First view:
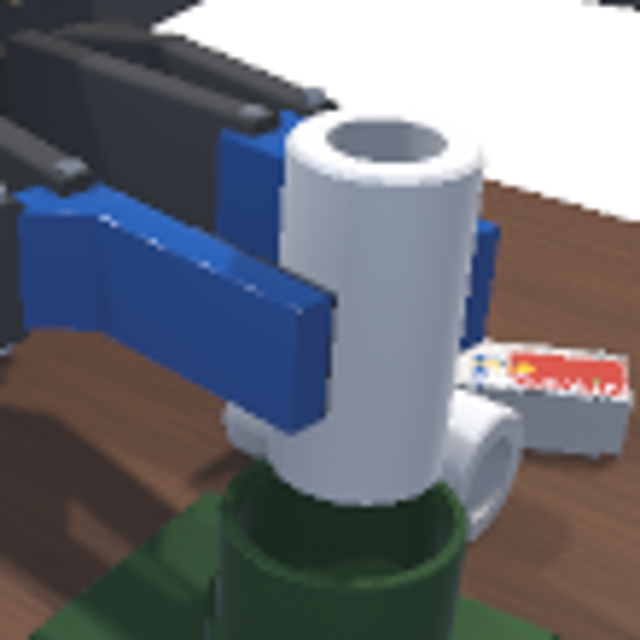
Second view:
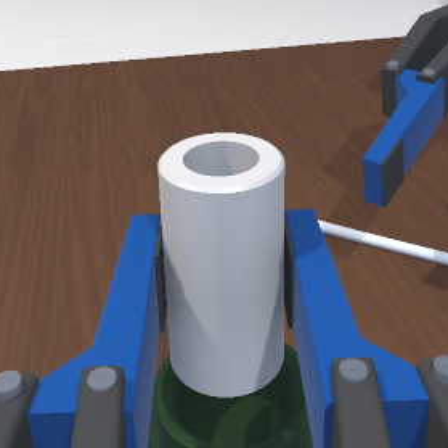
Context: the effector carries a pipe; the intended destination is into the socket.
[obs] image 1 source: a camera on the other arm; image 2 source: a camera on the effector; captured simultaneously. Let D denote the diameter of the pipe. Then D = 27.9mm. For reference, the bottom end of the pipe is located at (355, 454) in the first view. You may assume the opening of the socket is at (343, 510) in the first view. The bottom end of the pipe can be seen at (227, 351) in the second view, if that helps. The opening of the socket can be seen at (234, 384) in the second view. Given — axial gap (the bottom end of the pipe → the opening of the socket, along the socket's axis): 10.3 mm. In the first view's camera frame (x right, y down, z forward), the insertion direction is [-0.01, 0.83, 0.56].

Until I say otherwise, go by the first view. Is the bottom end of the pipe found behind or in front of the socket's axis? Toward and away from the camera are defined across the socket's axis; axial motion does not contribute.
Behind
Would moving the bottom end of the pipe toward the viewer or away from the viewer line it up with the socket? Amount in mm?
1 mm toward
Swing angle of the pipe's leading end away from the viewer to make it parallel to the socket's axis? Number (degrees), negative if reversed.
0
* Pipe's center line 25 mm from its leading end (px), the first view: (368, 315)
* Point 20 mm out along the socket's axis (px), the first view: (353, 406)
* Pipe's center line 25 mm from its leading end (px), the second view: (224, 264)
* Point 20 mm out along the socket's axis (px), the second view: (232, 318)
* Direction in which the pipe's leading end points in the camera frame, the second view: [0.03, 0.95, 0.31]
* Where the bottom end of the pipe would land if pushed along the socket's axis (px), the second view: (228, 384)
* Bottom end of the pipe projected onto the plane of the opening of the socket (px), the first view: (349, 507)
